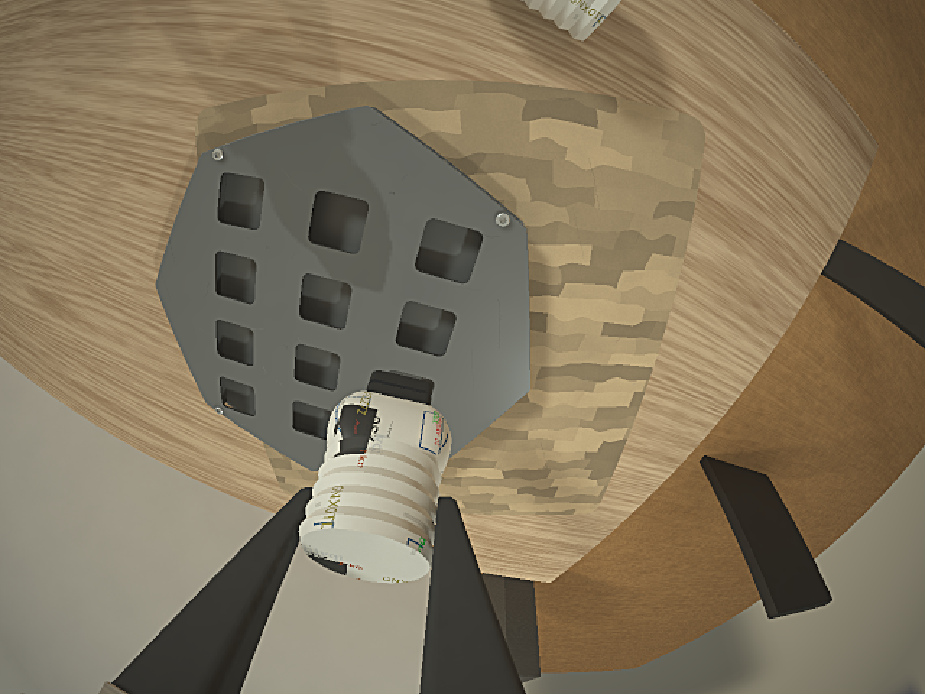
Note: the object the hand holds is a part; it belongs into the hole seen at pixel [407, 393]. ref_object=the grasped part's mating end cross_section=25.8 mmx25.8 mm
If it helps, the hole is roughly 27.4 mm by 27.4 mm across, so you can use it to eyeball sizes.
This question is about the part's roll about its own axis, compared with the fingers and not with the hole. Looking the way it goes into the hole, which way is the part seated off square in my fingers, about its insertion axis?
Clockwise

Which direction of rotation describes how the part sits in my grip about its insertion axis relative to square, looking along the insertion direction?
Clockwise

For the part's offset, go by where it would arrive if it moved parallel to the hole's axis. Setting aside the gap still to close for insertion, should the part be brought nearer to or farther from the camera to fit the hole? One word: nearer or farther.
farther

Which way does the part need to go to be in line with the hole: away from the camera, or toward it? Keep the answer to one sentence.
It needs to go away from the camera.

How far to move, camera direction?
33.9 mm away from the camera.
